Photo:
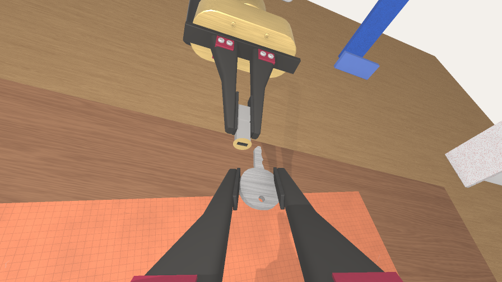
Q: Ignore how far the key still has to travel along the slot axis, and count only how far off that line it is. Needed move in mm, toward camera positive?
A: 4 mm
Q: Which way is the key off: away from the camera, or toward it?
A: away
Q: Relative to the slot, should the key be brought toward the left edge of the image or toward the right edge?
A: It should be brought toward the left edge.
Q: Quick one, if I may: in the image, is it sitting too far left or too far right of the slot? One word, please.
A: right
